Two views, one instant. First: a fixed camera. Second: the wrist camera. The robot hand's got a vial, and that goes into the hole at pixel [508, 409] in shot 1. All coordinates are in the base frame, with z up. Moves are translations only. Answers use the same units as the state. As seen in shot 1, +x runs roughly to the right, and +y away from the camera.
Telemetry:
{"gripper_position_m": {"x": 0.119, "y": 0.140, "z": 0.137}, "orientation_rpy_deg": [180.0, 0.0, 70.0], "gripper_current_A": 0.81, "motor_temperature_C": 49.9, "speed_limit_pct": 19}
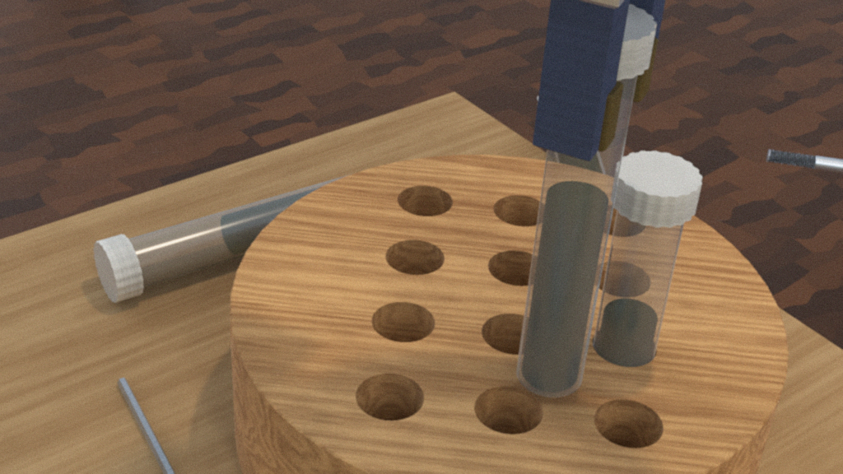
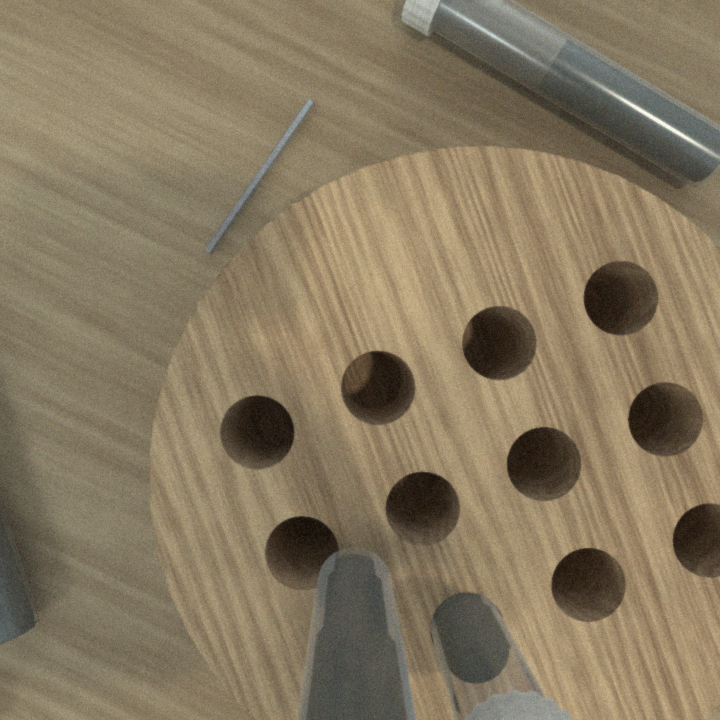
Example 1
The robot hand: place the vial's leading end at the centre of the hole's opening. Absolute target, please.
{"x": 0.109, "y": 0.130, "z": 0.133}
